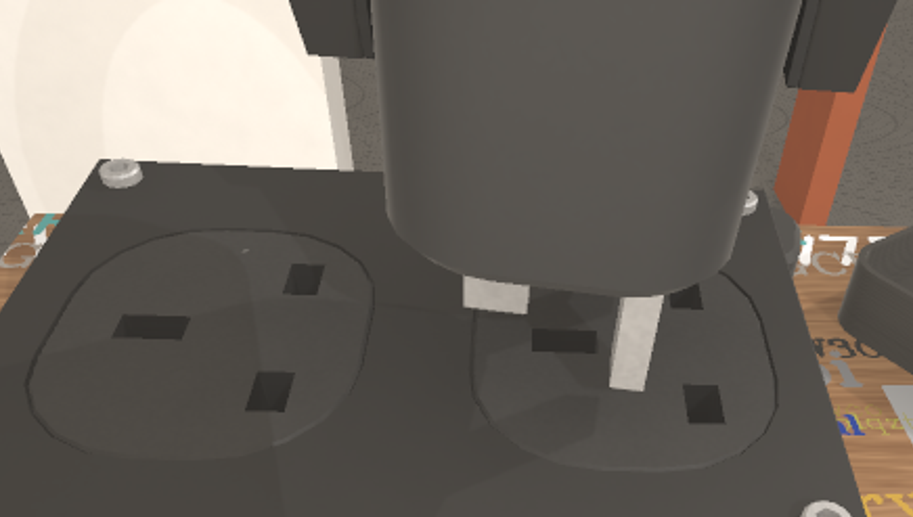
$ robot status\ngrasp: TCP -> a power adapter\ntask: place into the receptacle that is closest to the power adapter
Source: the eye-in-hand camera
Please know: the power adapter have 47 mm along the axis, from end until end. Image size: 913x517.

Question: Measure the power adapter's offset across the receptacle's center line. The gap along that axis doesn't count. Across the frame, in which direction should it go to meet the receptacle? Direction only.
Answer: right

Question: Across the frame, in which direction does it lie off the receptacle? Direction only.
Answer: left

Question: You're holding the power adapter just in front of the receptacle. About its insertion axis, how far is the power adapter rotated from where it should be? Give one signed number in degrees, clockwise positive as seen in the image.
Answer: +5°

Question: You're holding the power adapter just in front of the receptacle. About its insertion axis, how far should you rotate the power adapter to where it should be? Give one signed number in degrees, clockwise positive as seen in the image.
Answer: -5°

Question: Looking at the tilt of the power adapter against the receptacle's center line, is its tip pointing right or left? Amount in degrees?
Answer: Left, 2°

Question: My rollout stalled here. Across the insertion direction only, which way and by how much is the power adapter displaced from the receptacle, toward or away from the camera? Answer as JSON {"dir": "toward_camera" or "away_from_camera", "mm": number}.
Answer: {"dir": "away_from_camera", "mm": 1}

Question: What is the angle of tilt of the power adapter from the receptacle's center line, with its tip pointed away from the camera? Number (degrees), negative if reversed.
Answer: -3

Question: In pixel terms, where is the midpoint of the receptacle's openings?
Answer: [621, 342]

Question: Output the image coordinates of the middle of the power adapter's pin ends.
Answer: [554, 311]

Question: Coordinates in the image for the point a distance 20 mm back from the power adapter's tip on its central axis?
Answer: [570, 160]

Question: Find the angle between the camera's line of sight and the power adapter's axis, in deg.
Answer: 55°

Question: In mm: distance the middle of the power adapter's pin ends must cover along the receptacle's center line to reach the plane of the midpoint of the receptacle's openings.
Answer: 3 mm

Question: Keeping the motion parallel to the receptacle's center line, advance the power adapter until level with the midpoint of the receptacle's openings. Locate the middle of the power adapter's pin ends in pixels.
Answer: [553, 332]
